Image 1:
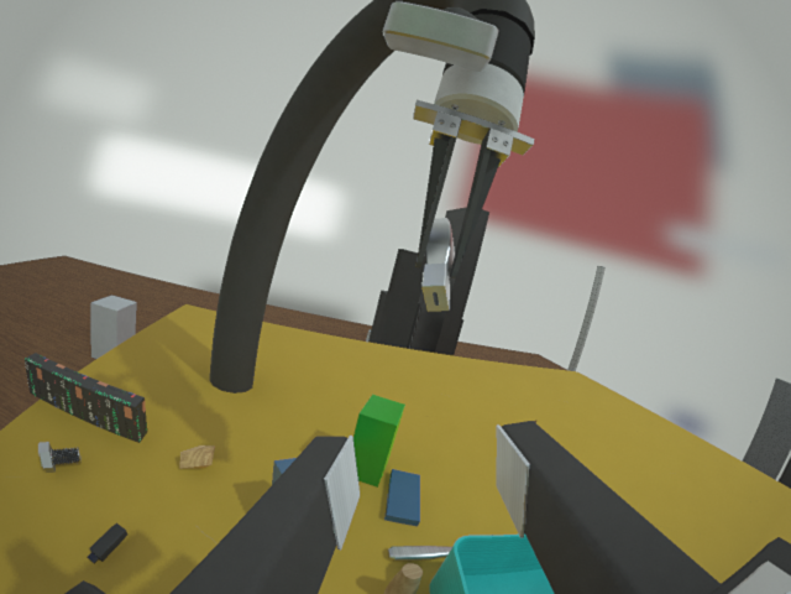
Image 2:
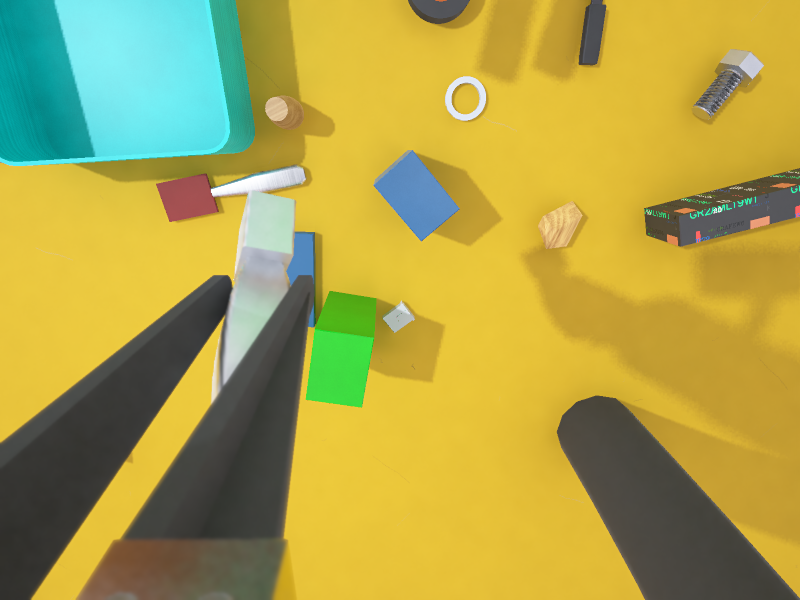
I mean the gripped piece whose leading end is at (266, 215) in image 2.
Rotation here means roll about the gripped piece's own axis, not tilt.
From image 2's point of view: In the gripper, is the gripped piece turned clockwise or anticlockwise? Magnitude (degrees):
24.5° clockwise
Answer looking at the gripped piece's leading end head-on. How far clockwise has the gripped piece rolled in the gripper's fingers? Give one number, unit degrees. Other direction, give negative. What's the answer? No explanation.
-24.5
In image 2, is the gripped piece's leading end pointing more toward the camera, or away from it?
away
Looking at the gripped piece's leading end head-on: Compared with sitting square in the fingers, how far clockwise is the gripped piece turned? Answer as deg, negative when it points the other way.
-24.5
